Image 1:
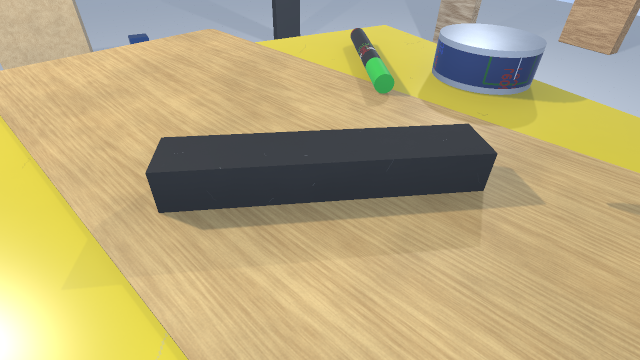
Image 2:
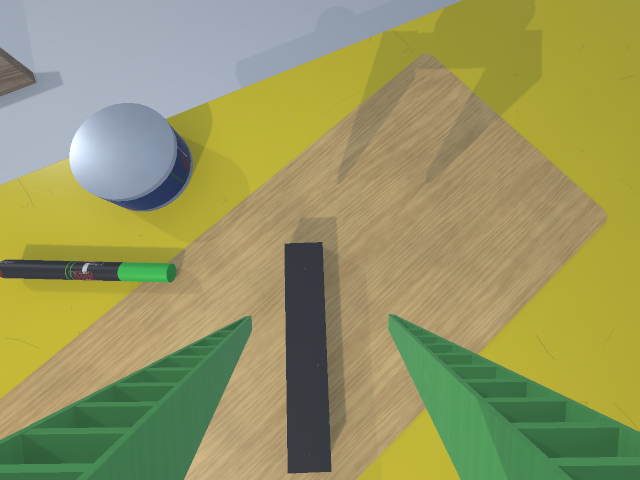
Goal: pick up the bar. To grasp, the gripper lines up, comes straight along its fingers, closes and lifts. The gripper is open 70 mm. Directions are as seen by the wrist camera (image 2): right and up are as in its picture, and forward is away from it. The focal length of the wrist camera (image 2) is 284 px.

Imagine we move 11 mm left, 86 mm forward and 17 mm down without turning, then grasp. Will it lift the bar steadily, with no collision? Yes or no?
Yes

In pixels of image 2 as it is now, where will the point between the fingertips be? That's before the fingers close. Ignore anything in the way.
[306, 312]
